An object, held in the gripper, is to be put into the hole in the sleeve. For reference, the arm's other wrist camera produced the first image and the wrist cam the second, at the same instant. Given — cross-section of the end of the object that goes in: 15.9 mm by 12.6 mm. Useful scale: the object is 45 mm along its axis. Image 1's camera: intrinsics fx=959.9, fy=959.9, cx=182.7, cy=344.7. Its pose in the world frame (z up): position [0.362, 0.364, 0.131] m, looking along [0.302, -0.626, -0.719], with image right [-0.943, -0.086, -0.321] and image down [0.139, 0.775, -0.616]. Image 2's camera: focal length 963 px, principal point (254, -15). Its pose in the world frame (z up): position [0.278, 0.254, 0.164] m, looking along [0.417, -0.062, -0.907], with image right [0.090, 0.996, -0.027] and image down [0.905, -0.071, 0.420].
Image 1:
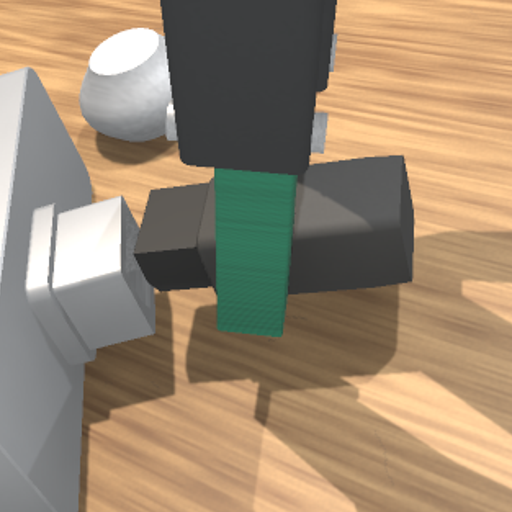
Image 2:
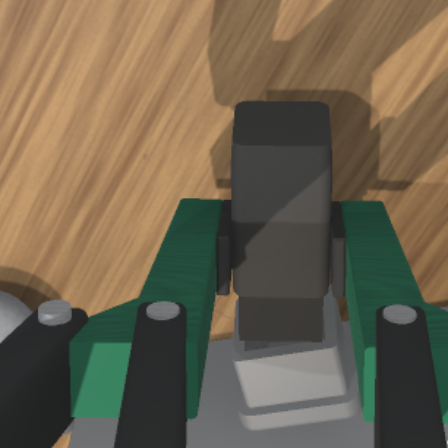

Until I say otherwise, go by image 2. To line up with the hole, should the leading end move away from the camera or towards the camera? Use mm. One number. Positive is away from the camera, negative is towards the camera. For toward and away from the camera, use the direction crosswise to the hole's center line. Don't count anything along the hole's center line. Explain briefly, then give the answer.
Image 2: leading end at (280, 318), hole at (284, 321)
Image 1: leading end at (152, 245), hole at (138, 264)
Let g be the gap along the axis, d the offset away from image 2's camera, and s the offset to the right in image 2
s ≈ -0.6 mm
In image 2 it looks 0.7 mm out along the axis: 0.73 g + 0.68 d = 0.7
In image 1 it looks 3.4 mm out along the axis: 0.97 g + 0.19 d - 0.15 s = 3.4
Solving: g = 4.1 mm, d = -3.3 mm
So: +3.3

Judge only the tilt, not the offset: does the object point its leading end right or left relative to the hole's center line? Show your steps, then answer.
Leading end at (280, 318)
30 mm back along its center line: (281, 192)
If it were straight, that would be at (247, 197)
The difference has a component of 33.8 px right
At about 5.41 px/mm, that's 33.8 / 5.41 = 6.2 mm
Its tail end leans asin(6.2 / 30) = 12° that way, so its leading end points left
So: left
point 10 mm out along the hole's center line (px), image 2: (274, 283)
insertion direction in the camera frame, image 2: [0.22, 0.89, 0.41]
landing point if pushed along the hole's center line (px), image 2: (284, 334)
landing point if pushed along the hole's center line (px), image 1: (131, 251)
